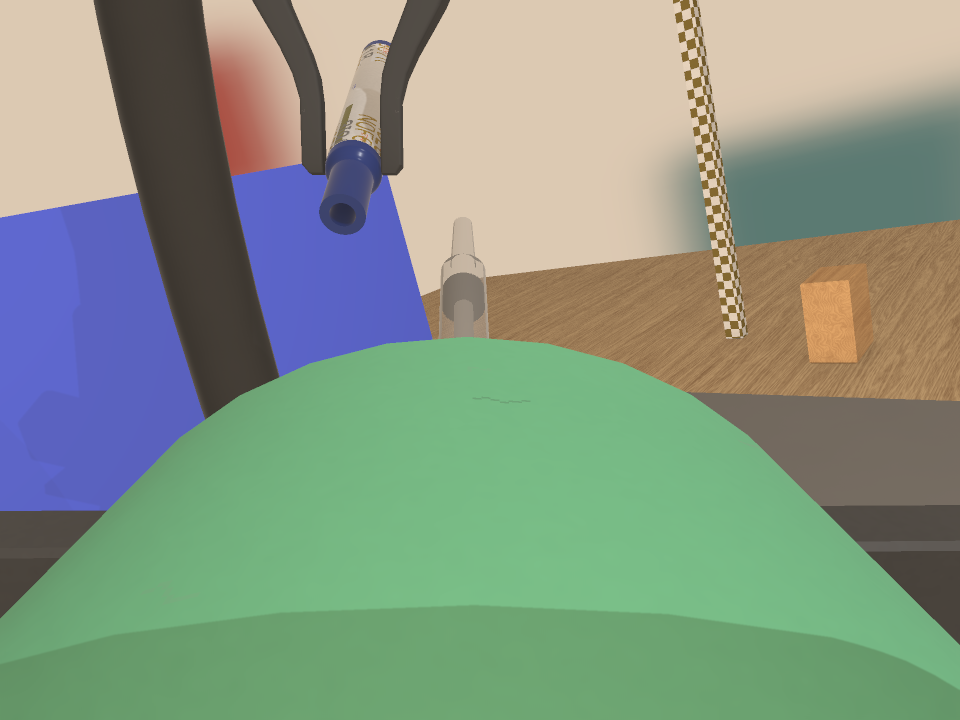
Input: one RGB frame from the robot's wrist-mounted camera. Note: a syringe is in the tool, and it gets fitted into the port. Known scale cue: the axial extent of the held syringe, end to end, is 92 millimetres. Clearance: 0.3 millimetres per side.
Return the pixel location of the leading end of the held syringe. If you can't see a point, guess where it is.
(462, 225)
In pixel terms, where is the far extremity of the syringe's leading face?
(461, 233)
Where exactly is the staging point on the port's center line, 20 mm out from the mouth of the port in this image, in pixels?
(330, 263)
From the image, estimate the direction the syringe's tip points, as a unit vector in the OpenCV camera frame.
[-0.02, -0.68, 0.74]
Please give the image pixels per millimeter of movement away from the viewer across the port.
3.7
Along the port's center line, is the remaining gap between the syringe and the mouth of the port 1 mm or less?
yes
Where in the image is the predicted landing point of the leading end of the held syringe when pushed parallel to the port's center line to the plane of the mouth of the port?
(462, 224)
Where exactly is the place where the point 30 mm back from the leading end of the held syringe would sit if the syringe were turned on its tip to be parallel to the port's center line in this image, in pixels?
(462, 301)
